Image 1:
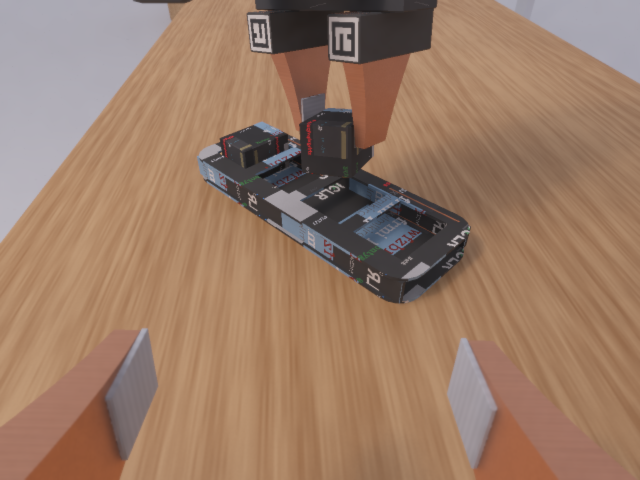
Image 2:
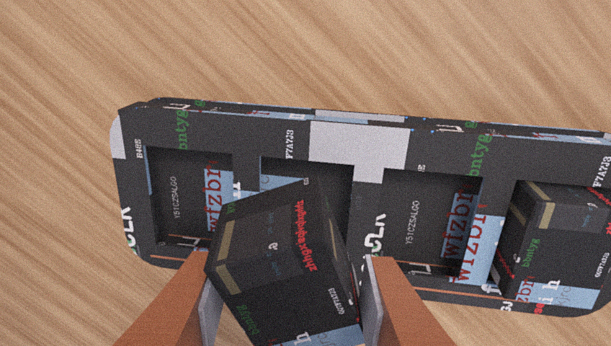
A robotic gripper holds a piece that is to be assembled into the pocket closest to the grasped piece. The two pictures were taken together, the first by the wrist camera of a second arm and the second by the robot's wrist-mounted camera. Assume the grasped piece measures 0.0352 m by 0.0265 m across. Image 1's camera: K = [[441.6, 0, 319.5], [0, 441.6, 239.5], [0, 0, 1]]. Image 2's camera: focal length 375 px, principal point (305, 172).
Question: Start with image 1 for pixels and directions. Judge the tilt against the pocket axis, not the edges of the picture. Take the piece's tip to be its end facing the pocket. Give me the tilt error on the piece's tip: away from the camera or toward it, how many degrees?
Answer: Toward the camera, 11°

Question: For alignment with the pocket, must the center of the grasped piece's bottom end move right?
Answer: yes

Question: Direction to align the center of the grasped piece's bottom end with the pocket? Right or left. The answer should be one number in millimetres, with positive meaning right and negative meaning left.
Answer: 3

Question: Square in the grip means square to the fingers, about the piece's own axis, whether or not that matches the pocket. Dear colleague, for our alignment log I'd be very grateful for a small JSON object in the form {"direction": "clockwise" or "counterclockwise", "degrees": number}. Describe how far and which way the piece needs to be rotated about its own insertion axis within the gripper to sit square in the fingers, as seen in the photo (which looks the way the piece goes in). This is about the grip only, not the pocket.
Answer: {"direction": "clockwise", "degrees": 22}

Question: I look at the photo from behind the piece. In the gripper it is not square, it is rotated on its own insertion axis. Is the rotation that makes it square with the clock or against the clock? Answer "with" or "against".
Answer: with

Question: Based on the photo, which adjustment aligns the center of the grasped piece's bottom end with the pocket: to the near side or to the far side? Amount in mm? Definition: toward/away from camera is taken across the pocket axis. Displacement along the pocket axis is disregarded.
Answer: 4 mm to the far side

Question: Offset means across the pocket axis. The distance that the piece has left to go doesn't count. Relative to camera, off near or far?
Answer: Near

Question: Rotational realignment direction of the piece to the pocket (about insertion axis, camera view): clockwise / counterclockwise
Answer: clockwise

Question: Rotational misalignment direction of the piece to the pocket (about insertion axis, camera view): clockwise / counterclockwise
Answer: counterclockwise

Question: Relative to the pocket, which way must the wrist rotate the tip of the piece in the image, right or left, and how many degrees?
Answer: Left, 2 degrees
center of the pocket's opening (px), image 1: (344, 197)
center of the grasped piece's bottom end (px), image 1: (339, 164)
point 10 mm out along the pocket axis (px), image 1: (344, 181)
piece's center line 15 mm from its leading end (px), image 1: (338, 136)
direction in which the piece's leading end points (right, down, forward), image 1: [0.04, 0.88, 0.47]
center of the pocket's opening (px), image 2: (303, 214)
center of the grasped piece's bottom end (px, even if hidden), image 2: (292, 238)
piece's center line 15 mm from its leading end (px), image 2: (292, 277)
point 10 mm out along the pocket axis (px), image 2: (299, 229)
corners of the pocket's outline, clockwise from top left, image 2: (259, 156), (354, 164), (343, 266), (259, 256)
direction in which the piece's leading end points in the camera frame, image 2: [-0.03, -0.50, 0.87]
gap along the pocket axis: 23 mm
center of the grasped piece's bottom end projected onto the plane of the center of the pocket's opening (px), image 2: (303, 201)
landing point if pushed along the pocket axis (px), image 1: (338, 201)

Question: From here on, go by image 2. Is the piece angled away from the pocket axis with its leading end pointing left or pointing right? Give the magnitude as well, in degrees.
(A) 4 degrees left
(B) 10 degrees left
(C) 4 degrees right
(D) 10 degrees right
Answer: B

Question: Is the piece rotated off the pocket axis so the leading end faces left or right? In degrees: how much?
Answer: 10 degrees left
